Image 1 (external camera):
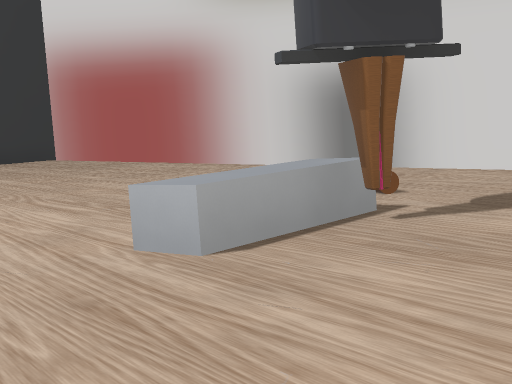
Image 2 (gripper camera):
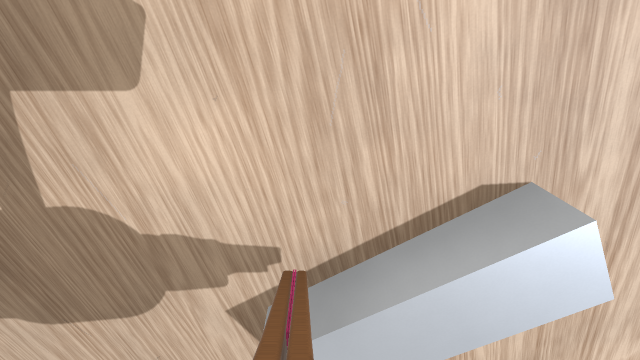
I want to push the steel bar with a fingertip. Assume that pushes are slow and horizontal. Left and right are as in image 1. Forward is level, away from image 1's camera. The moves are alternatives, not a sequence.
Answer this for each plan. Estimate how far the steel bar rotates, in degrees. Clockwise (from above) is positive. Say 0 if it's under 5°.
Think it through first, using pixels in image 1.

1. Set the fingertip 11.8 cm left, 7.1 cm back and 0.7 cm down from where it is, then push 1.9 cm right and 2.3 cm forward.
Center of mass: (266, 198)
Path: (130, 240) to (179, 229)
The line of the push goes through the center of mass.
That leaves almost no lever to turn it.
Answer: 0

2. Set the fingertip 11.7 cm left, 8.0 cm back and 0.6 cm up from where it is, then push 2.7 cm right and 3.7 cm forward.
Center of mass: (266, 198)
Path: (125, 212) to (197, 198)
The line of the push goes through the center of mass.
That leaves almost no lever to turn it.
Answer: 0
